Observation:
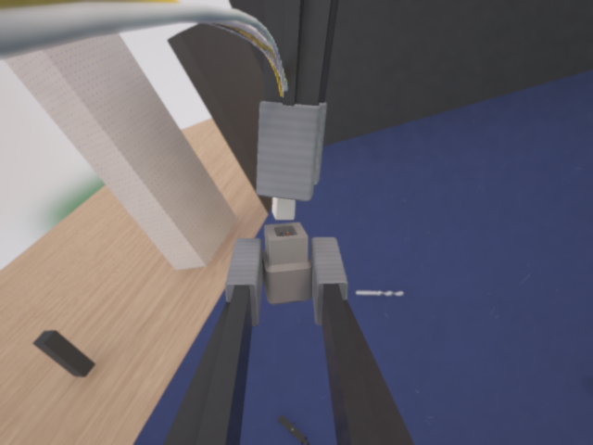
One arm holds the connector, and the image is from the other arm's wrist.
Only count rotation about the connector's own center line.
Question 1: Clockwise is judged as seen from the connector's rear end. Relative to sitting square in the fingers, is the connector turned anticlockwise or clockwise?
anticlockwise
